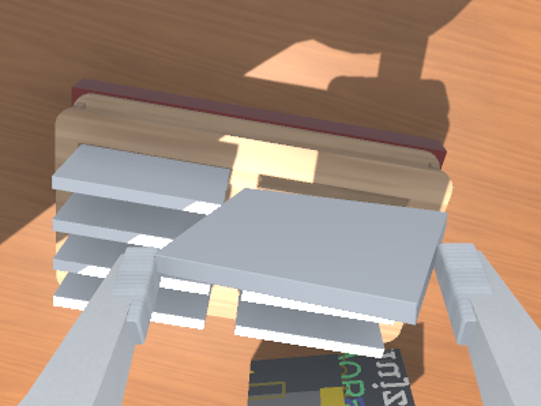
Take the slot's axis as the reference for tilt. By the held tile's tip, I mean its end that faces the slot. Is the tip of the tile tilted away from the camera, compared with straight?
Yes
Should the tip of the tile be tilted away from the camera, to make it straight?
No
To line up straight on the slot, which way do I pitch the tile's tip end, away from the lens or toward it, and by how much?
Toward the lens, 10°
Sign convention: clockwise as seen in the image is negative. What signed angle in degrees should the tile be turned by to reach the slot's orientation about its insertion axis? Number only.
-12
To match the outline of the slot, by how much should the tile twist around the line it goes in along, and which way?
Clockwise, 12°.
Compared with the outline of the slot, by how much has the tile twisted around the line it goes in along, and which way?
Anticlockwise, 12°.
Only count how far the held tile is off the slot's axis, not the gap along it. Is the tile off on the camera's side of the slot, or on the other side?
the camera's side
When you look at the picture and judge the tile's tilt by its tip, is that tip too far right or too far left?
The tip is too far right.
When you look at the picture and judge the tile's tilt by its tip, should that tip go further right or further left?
The tip should go further left.
